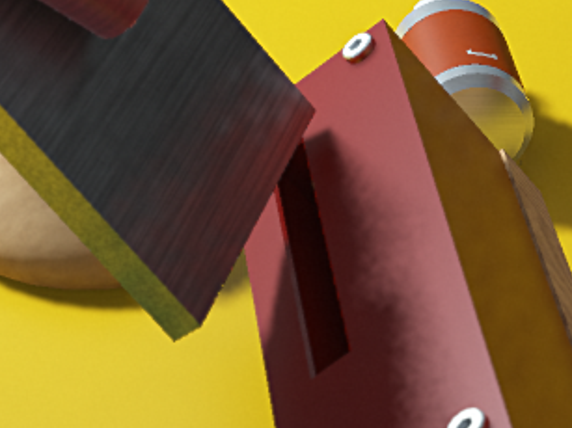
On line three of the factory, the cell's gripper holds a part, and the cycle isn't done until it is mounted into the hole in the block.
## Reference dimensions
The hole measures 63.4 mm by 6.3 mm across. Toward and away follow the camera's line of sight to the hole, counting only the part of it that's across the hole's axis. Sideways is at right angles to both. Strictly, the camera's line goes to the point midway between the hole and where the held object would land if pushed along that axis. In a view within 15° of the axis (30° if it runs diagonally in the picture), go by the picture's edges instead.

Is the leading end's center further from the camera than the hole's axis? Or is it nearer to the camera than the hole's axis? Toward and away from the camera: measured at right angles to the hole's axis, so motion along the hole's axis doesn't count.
Further
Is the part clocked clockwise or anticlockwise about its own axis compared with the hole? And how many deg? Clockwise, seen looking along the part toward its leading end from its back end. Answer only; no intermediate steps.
Clockwise, 19°
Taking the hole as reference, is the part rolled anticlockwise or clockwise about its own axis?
Clockwise
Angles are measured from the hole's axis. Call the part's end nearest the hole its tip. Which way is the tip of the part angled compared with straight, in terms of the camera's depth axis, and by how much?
Toward the camera, 12°
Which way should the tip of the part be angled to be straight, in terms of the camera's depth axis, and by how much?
Away from the camera, 12°
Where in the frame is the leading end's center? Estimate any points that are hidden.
(250, 219)
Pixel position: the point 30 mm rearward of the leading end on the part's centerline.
(123, 75)
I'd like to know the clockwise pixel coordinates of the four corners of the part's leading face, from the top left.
(292, 126), (316, 110), (202, 327), (174, 343)
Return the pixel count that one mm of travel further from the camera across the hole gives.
3.0
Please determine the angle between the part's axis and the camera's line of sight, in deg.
75°
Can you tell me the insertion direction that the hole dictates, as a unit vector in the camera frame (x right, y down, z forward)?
[0.59, 0.64, 0.50]
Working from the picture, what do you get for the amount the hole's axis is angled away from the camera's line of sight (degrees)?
62°
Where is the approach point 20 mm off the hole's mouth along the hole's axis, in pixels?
(225, 164)
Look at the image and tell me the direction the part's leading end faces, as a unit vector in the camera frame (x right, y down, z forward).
[0.62, 0.72, 0.31]
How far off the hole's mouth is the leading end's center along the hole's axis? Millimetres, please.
8.6 mm
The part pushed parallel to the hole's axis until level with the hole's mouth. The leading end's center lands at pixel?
(284, 254)
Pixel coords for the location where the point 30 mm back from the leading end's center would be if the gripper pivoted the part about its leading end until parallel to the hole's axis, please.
(124, 90)
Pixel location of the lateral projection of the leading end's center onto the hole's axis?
(272, 213)
